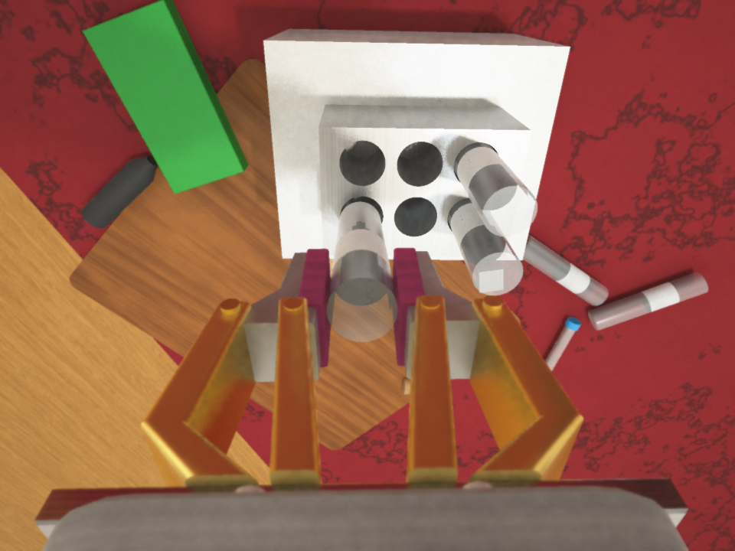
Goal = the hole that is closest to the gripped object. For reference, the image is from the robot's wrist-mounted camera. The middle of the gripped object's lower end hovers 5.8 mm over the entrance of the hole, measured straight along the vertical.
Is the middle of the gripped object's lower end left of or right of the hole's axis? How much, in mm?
0.9 mm left
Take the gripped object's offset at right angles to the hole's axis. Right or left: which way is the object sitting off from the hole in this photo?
left
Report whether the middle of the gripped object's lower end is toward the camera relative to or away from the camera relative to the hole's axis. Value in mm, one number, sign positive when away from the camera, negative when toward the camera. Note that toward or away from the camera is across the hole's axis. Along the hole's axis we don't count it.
-0.1
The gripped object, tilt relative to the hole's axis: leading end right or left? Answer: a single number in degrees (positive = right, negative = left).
0
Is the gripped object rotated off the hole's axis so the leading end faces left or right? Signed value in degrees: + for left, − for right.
0
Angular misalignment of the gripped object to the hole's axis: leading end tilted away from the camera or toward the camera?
away
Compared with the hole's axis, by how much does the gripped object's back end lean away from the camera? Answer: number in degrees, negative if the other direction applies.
-10
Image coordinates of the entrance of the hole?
[361, 216]
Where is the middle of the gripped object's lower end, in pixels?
[360, 221]
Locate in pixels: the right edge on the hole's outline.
[383, 216]
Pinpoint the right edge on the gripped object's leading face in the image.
[378, 221]
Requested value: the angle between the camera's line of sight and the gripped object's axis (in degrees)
15
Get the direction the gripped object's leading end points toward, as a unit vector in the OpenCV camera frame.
[-0.02, -0.36, 0.93]
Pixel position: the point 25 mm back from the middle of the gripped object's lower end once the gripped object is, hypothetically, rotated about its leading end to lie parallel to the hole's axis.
[360, 247]
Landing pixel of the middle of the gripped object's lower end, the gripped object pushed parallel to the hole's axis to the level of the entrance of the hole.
[359, 216]
